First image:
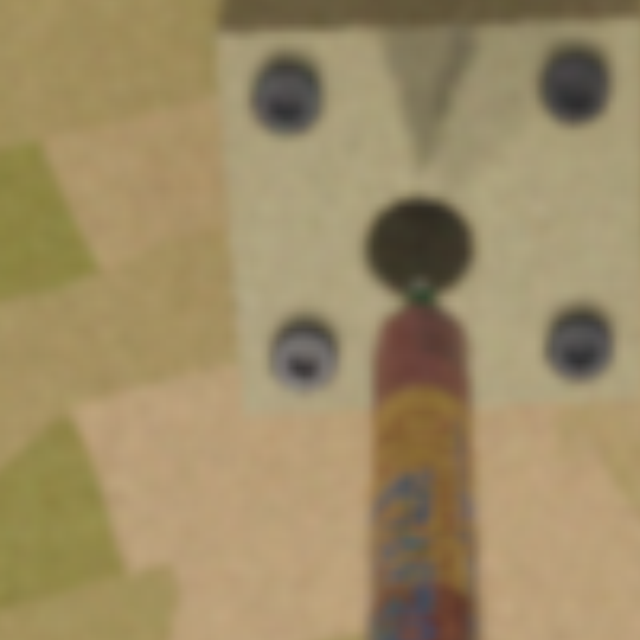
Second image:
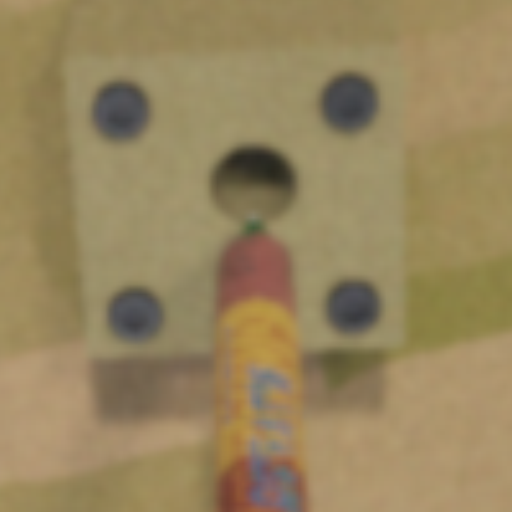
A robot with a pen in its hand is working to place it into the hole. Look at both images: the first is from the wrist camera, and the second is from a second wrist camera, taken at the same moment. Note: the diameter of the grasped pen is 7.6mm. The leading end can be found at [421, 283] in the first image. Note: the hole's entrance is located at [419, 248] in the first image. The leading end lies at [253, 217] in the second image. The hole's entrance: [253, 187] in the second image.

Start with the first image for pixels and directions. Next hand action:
It's lined up and straight, so push it straight in.
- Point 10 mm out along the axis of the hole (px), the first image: [420, 298]
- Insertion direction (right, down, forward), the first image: [-0.02, -0.47, 0.88]
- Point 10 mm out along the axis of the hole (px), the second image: [254, 227]
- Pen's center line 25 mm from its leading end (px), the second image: [256, 330]
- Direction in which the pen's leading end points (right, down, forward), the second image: [-0.02, -0.47, 0.88]
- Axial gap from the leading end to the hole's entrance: 7.3 mm
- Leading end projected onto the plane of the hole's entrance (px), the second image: [252, 188]
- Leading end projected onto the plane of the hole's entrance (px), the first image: [420, 246]
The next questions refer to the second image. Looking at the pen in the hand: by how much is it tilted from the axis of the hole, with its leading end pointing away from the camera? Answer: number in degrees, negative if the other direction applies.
0
